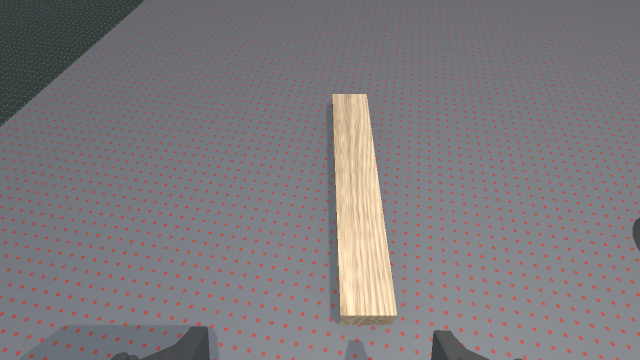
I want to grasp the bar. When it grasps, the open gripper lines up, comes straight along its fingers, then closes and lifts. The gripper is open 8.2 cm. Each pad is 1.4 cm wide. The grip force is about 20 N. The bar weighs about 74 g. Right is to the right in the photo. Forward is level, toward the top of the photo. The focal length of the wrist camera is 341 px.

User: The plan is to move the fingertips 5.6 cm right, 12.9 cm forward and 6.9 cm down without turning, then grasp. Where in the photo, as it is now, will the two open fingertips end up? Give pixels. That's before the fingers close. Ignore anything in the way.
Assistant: (339, 186) and (447, 188)

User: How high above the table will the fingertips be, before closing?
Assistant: 1.3 cm

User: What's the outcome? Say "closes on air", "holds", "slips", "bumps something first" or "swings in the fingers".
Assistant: bumps something first

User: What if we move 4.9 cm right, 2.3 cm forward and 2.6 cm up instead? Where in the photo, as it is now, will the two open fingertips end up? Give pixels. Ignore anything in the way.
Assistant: (343, 258) and (577, 262)

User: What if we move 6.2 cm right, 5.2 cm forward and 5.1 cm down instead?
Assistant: (356, 272) and (497, 274)

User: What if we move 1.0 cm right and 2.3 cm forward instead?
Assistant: (245, 285) and (444, 288)

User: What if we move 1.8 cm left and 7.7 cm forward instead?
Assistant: (205, 182) and (365, 184)

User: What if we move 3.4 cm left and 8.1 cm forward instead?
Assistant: (175, 177) and (333, 179)

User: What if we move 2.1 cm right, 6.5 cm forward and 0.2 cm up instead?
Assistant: (279, 200) and (448, 202)
